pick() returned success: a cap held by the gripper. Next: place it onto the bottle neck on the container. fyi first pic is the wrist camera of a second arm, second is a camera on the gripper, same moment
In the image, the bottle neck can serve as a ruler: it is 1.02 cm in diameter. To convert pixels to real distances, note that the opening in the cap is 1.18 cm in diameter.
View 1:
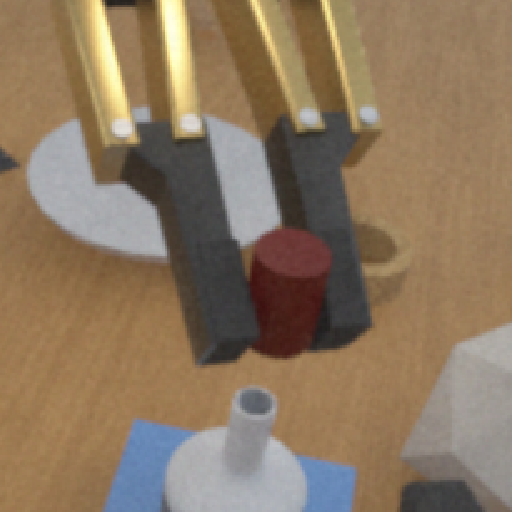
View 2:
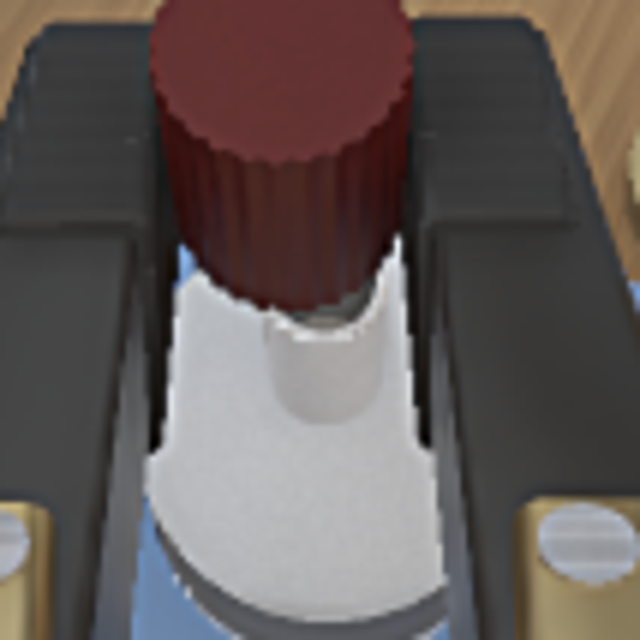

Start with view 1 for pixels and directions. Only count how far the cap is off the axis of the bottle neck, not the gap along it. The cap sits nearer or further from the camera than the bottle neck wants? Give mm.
Further, 2.9 mm.

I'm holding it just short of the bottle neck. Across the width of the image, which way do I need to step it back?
To the left.
